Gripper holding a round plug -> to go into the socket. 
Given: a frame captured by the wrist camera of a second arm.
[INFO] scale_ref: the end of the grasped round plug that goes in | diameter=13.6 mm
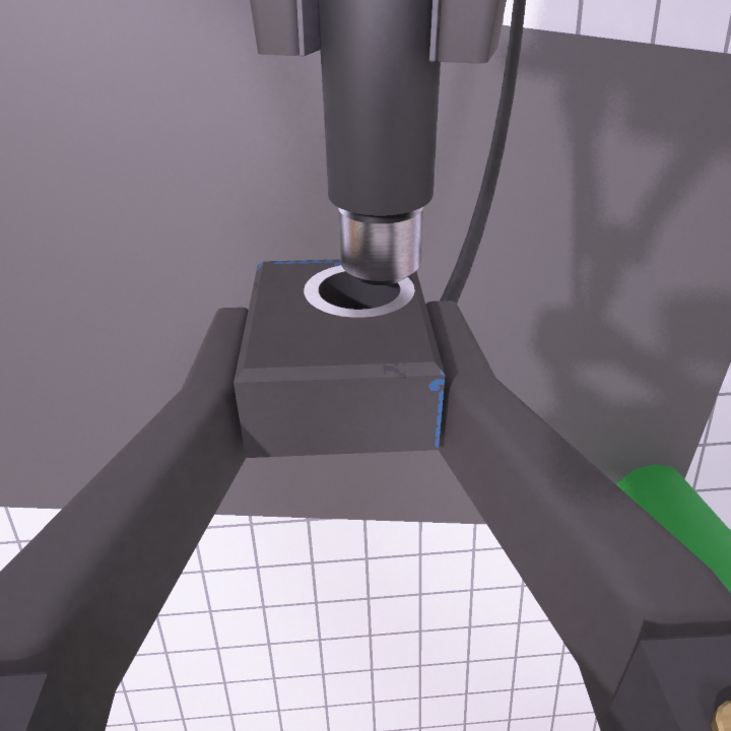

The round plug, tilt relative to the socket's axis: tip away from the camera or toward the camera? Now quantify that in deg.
away, 2°
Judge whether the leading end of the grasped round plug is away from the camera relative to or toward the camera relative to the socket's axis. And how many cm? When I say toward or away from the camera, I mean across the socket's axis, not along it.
away, 0.2 cm
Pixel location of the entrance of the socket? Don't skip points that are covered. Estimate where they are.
(359, 288)
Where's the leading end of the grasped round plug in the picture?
(380, 271)
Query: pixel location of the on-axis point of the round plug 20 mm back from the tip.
(380, 156)
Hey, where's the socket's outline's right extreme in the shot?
(400, 288)
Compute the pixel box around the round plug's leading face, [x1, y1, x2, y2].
[353, 258, 408, 285]
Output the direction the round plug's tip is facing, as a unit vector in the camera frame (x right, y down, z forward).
[0.02, 0.80, 0.60]
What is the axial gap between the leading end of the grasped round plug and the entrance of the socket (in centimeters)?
0.2 cm
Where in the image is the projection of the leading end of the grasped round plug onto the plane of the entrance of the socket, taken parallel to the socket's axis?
(380, 283)
